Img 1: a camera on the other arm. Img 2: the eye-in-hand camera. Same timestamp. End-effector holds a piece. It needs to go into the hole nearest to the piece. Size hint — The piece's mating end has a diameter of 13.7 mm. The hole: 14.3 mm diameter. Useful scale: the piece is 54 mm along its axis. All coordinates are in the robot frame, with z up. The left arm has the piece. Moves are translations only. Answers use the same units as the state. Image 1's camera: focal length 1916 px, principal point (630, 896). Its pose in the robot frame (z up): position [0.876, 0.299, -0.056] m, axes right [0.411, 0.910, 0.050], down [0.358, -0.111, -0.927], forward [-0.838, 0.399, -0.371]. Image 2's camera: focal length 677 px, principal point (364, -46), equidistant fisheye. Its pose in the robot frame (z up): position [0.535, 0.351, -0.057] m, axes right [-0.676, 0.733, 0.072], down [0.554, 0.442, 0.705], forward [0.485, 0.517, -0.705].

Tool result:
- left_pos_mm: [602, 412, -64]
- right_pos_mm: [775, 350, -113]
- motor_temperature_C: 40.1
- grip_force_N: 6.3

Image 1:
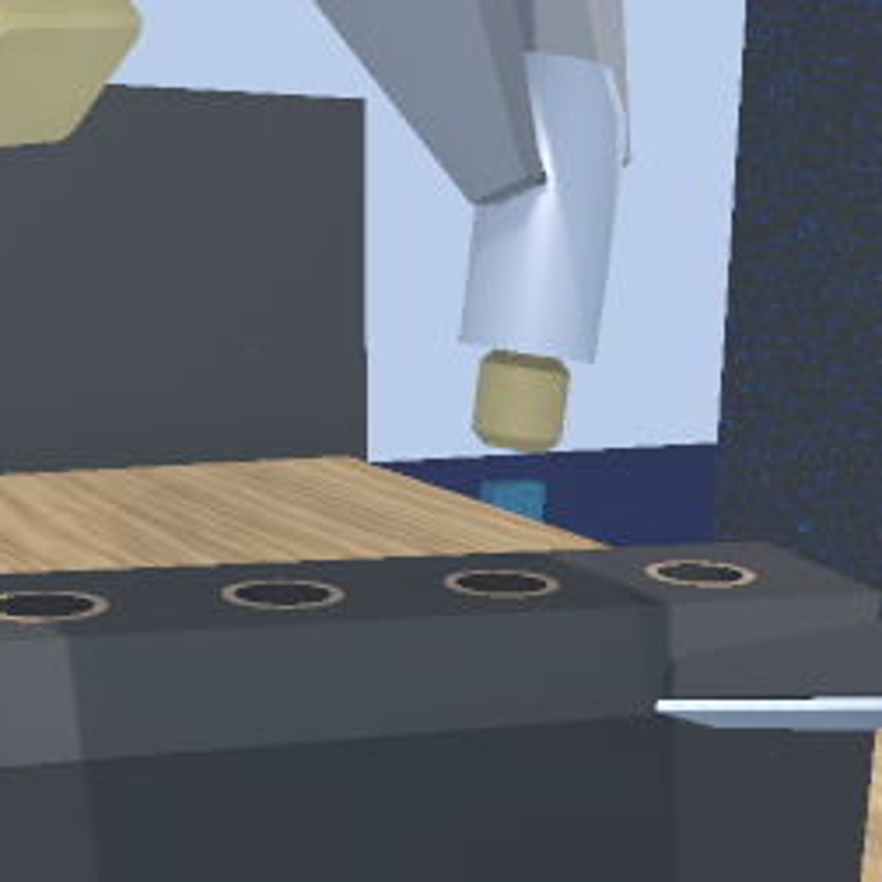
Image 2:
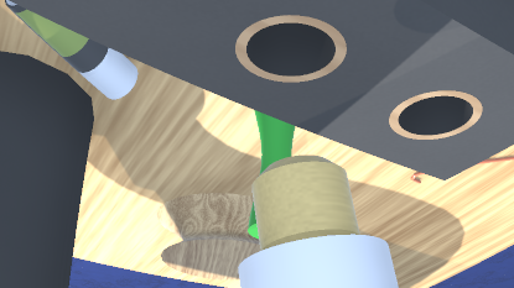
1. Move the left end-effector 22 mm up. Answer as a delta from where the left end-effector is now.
[0, 0, 22]
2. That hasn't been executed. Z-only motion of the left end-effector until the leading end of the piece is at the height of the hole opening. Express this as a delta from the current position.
[0, 0, -21]
